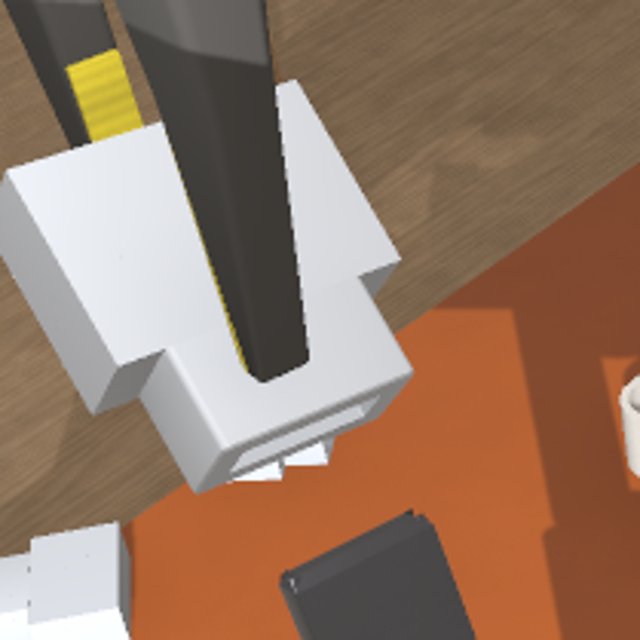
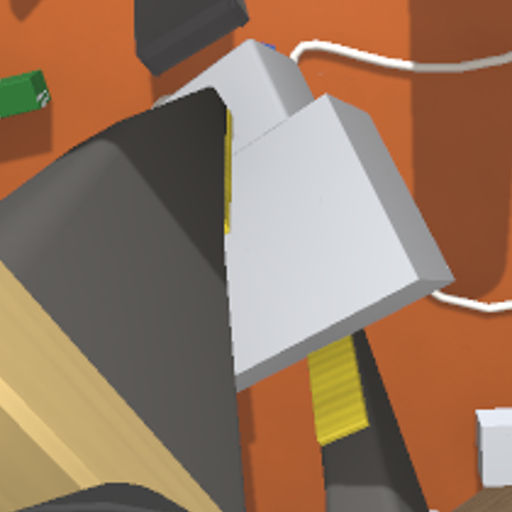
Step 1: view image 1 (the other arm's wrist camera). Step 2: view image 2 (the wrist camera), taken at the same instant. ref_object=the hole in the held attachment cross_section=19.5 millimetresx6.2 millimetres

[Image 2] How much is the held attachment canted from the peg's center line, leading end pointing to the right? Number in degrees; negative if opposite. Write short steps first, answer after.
Leading end at (205, 99)
30 mm back along its center line: (281, 281)
If it were straight, that would be at (226, 239)
The difference has a component of 51.8 px to the right
At about 7.84 px/mm, that's 51.8 / 7.84 = 6.6 mm
Its back end leans asin(6.6 / 30) = 13° that way, so its leading end points to the left
Answer: -13
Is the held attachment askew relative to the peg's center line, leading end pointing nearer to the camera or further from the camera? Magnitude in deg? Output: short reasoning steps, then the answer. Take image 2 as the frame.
If it were straight, the held attachment would be seen about 35° from end-on
It's seen about 62° from end-on
Its back end leans 62 - 35 = 27° further from the camera, so its leading end points nearer to the camera
Answer: nearer, 27°
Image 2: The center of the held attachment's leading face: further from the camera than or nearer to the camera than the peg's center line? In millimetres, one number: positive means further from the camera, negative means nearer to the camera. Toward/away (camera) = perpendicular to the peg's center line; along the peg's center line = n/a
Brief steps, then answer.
Image 2: leading end at (205, 99), peg at (192, 41)
Image 1: leading end at (305, 433), peg at (352, 543)
Let g be the gap along the axis, d the offset away from image 2's camera, and s the offset to the right in image 2
s ≈ 0.7 mm
In image 2 it looks 8.8 mm out along the axis: 0.5 g + 0.86 d = 8.8
In image 1 it looks 14.0 mm out along the axis: 0.95 g + 0.32 d + 0.05 s = 14.0
Solving: g = 14.0 mm, d = 2.1 mm
Answer: +2.1
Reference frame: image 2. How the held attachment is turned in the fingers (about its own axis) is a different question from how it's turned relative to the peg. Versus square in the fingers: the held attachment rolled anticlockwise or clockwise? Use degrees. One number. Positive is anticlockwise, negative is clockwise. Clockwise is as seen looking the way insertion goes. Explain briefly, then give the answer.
Across its leading end, its midline runs from (141, 145) to (274, 49)
Square in the fingers, that would run from (131, 141) to (283, 55)
So it's rolled about 12° anticlockwise
Answer: +12
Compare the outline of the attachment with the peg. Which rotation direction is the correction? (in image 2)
Clockwise
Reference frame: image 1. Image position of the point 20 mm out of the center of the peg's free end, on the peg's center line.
(292, 390)
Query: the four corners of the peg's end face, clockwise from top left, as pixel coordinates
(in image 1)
(277, 573), (409, 507), (426, 514), (292, 581)
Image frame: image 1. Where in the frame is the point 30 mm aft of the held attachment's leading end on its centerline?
(181, 218)
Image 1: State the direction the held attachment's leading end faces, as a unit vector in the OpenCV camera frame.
[0.50, 0.86, -0.07]
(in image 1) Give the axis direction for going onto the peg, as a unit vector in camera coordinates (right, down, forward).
[0.31, 0.86, 0.40]
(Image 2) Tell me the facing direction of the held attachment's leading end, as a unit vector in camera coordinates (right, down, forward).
[-0.36, -0.83, 0.42]
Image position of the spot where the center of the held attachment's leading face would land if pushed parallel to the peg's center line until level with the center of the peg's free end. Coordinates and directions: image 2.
(198, 51)
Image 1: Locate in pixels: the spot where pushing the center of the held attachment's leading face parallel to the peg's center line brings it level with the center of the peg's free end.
(347, 539)
